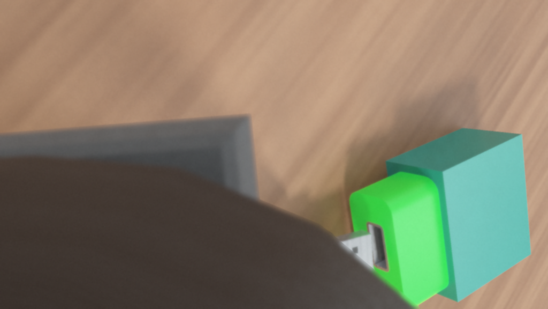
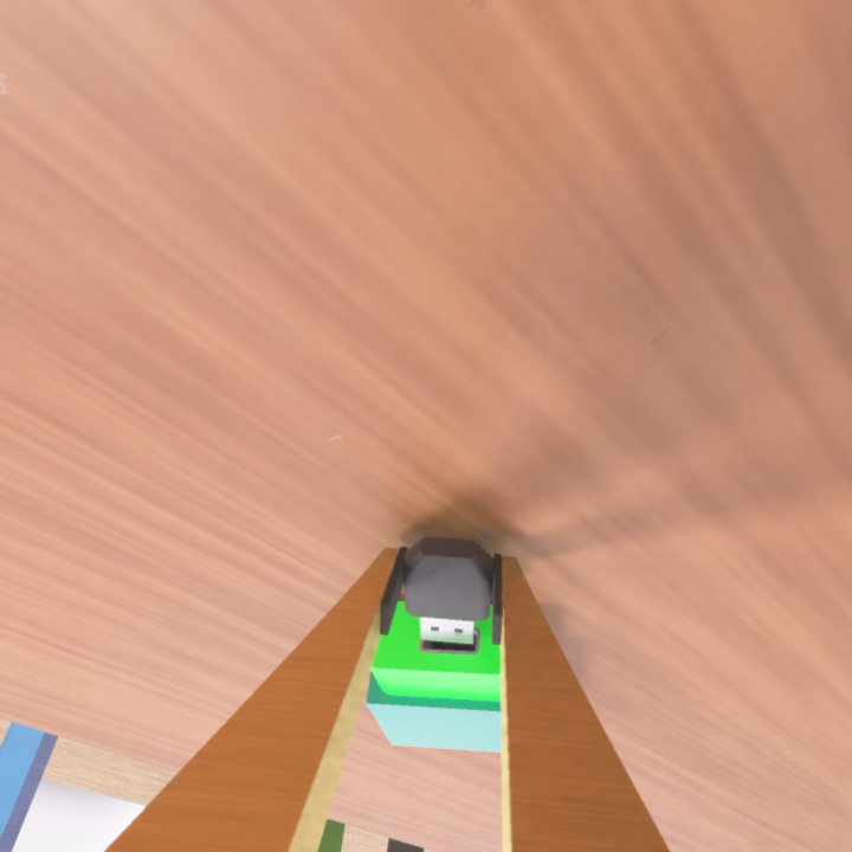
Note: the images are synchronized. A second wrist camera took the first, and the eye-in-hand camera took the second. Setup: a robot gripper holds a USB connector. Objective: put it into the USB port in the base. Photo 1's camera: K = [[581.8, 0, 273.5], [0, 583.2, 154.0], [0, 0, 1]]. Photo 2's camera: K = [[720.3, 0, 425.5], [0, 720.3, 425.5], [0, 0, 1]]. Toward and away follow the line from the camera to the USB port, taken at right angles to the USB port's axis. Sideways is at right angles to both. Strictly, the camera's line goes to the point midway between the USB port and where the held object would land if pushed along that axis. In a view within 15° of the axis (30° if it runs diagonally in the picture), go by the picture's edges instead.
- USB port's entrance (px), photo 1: x=377, y=246
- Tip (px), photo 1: x=368, y=252
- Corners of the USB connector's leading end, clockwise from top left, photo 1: x=362, y=229, x=371, y=233, x=374, y=275, x=364, y=270
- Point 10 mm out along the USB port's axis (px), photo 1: x=350, y=261
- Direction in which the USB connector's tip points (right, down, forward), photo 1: [0.89, -0.17, 0.43]
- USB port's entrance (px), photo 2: x=449, y=640
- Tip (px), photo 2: x=447, y=633
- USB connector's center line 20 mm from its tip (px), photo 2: x=448, y=585
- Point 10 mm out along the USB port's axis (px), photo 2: x=444, y=622
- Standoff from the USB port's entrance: 4 mm
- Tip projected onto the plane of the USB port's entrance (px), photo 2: x=449, y=639
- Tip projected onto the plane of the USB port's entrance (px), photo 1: x=377, y=247
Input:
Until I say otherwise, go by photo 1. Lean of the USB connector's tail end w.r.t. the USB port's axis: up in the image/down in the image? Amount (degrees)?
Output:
9° up
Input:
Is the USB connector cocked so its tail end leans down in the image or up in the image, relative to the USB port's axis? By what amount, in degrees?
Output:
9° up
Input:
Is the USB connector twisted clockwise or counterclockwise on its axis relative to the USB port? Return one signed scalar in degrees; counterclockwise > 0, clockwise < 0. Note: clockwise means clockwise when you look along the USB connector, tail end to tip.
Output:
1
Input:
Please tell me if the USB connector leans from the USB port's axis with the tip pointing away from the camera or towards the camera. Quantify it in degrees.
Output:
2° towards
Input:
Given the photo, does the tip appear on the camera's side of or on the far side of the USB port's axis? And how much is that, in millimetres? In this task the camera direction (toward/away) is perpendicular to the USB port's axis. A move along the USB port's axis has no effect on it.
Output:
0 mm
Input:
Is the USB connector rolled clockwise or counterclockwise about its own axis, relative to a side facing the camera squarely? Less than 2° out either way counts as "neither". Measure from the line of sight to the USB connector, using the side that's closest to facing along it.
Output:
Clockwise
